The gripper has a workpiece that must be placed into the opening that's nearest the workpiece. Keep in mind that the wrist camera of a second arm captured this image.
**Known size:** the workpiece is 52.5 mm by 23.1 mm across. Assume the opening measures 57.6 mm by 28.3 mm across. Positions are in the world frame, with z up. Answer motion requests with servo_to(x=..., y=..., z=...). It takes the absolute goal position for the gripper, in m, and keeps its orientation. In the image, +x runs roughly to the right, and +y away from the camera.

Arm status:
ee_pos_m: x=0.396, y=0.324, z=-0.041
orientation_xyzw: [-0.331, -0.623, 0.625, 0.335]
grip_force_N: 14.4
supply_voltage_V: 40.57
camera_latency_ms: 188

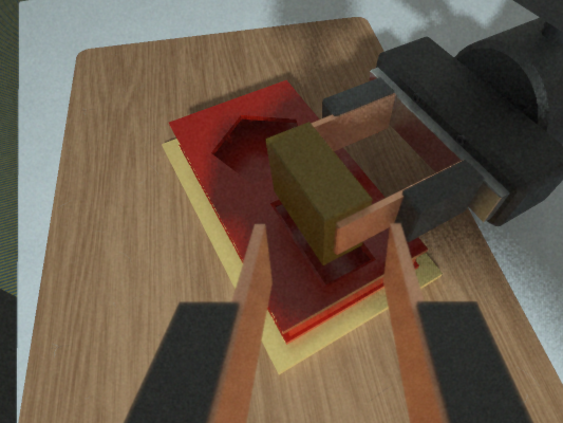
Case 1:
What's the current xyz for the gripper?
x=0.396, y=0.324, z=-0.041
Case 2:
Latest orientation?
[-0.331, -0.623, 0.625, 0.335]
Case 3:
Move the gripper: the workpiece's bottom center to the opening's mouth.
servo_to(x=0.398, y=0.324, z=-0.053)
